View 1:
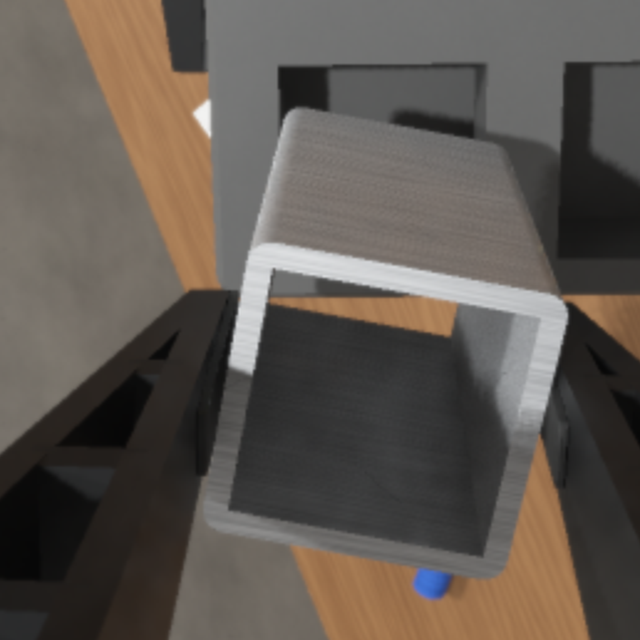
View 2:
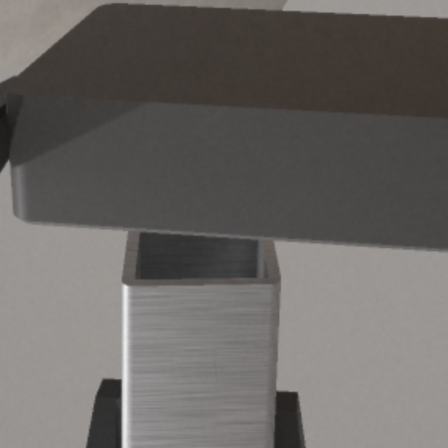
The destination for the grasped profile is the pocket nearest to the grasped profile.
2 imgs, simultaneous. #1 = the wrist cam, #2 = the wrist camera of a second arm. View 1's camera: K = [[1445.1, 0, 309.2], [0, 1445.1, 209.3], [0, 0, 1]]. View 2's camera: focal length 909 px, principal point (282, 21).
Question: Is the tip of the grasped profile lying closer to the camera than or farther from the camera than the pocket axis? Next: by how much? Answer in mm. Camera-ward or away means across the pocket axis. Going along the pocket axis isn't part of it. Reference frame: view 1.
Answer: Farther, 2.7 mm

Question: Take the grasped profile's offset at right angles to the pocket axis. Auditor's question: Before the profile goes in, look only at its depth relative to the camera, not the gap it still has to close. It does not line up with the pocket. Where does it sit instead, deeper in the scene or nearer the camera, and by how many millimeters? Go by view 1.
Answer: Deeper in the scene, 2.7 mm

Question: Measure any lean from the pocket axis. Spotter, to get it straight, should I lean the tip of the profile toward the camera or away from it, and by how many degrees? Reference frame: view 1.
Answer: Toward the camera, 2°

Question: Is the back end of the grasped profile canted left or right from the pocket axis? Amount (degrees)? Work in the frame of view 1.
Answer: Left, 1 degree

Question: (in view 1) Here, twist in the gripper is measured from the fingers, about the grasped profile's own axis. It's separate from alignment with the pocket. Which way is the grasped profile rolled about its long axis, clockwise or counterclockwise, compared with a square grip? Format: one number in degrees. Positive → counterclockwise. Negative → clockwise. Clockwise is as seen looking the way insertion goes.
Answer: -9

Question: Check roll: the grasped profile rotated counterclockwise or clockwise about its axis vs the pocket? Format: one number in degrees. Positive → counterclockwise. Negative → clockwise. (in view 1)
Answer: -11
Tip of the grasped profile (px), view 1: (377, 233)
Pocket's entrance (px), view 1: (382, 164)
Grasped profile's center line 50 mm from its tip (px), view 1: (379, 377)
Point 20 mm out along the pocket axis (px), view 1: (386, 206)
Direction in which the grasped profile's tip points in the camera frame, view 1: [0.04, -0.28, 0.96]
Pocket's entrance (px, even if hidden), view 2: (204, 147)
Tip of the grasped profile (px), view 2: (201, 246)
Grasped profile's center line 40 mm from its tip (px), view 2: (197, 418)
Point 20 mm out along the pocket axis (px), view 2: (204, 241)
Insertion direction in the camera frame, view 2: [0.02, -0.96, -0.27]
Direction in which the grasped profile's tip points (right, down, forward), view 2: [0.04, -0.97, -0.23]
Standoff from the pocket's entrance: 22.9 mm
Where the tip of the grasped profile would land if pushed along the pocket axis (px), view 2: (200, 141)
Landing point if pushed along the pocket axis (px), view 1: (374, 183)

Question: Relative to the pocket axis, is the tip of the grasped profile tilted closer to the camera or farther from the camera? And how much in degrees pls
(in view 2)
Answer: Farther, 2 degrees

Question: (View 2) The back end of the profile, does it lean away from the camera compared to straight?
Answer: No
